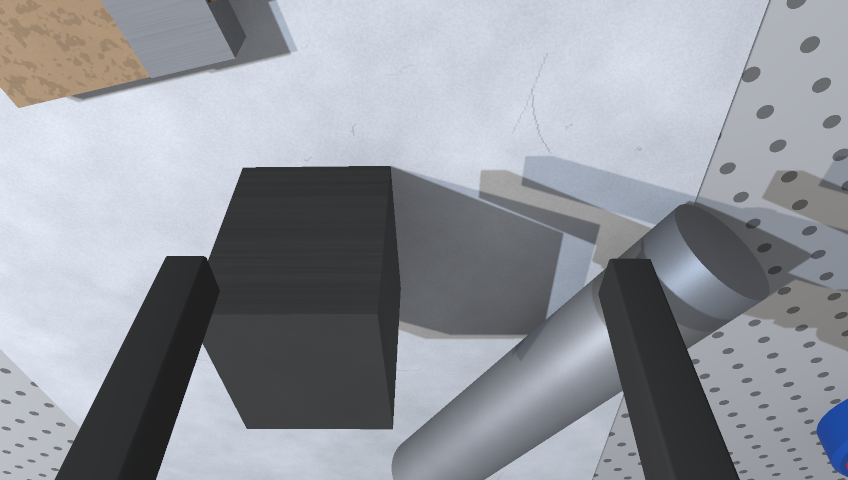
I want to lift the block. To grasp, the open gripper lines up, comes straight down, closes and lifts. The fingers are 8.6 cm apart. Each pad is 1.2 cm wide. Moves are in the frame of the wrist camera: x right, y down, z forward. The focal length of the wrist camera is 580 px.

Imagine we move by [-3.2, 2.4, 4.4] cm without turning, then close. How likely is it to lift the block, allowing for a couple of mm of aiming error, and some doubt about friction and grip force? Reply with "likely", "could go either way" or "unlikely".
could go either way
